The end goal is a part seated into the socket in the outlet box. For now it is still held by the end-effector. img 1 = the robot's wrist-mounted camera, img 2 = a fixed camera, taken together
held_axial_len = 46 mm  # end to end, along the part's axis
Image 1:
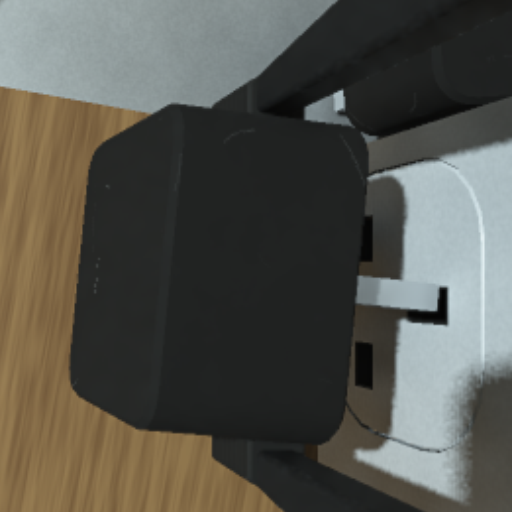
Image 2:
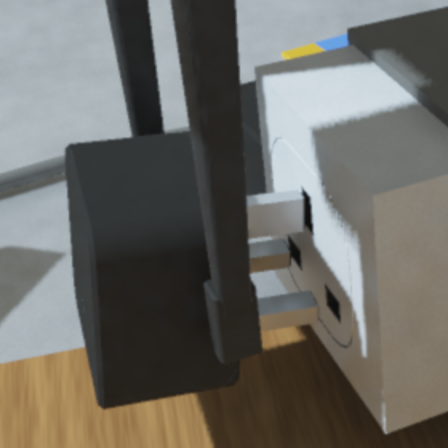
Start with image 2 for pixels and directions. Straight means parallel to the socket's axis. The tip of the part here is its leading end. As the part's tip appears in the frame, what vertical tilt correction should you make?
Tip tilted up
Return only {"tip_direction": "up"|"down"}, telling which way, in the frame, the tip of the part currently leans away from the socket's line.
{"tip_direction": "down"}
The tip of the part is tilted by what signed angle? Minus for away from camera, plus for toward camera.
+2°
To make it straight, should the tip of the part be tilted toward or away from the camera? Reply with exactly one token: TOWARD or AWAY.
AWAY
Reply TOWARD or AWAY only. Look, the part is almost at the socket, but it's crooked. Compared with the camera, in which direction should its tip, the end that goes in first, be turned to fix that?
AWAY
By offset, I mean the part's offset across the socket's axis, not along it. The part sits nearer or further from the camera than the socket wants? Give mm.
Further, 1.1 mm.
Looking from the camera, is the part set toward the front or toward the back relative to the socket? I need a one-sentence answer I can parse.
It is set toward the back.
